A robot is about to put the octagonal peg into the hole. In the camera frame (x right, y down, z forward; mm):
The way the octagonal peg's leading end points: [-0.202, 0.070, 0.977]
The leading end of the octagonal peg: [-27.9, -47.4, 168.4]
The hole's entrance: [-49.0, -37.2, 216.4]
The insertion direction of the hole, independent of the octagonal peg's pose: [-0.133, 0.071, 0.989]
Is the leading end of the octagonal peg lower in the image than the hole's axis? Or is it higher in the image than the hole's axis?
higher
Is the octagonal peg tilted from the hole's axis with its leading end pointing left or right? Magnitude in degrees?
left, 4.0°
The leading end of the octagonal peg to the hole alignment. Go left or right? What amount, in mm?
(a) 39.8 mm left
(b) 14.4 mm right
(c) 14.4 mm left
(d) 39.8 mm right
c
